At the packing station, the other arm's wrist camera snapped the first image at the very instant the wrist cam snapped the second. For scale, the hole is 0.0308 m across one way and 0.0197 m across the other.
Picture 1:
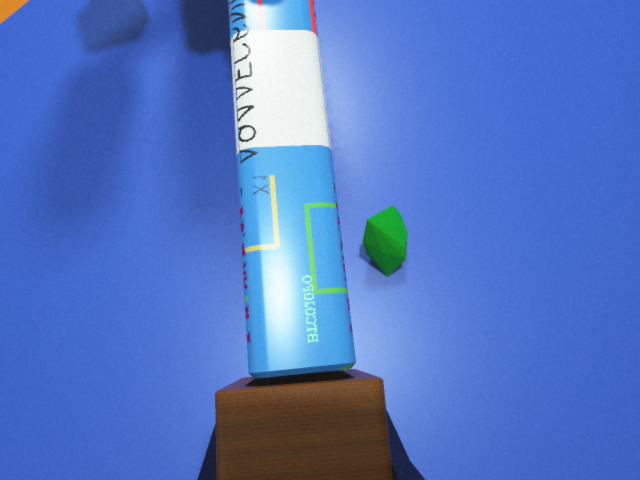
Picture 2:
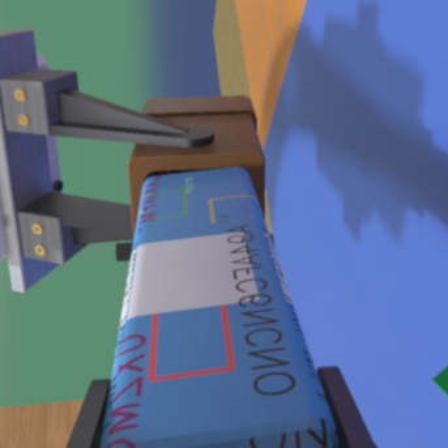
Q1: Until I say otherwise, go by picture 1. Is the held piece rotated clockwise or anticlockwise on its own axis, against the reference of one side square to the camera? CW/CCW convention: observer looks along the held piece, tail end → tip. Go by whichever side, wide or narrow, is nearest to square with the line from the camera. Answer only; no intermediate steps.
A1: Anticlockwise

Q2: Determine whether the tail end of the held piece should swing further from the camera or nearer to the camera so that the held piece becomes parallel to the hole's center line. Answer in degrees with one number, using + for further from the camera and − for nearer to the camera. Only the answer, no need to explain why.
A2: -2

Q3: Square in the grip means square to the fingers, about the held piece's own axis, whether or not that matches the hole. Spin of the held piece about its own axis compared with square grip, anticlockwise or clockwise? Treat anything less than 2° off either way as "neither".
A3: Anticlockwise

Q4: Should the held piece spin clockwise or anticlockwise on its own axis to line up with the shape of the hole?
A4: Clockwise

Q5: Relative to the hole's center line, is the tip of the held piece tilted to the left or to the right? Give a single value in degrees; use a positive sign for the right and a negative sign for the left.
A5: 1

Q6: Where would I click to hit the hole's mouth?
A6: [299, 377]

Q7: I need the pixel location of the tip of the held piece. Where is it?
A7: [299, 373]

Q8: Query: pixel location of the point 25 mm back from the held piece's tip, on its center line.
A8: [289, 254]

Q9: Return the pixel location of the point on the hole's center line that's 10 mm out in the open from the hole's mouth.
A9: [296, 327]

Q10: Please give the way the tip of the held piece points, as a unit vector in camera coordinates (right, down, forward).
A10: [0.10, 0.96, -0.27]

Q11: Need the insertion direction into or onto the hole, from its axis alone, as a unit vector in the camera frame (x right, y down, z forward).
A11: [0.07, 0.97, -0.23]

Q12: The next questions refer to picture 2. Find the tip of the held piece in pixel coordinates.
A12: [198, 202]

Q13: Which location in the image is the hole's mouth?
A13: [198, 201]

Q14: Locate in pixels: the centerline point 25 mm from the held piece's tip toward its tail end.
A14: [201, 240]

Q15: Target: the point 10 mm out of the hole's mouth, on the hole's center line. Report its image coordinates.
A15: [198, 215]

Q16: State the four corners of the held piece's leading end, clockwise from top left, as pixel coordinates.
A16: [145, 179], [245, 168], [250, 224], [152, 235]

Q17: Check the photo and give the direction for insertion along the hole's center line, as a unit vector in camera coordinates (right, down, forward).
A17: [-0.06, -0.29, 0.95]

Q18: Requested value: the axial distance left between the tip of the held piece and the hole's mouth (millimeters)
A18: 0.9

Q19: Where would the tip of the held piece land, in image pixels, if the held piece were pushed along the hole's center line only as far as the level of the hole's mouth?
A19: [198, 201]

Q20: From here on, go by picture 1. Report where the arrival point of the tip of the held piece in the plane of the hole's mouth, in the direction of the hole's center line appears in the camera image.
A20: [299, 377]

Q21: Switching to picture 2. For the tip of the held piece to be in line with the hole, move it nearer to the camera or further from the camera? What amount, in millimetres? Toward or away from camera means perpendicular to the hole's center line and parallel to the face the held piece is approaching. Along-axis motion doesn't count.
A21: 0.0 mm
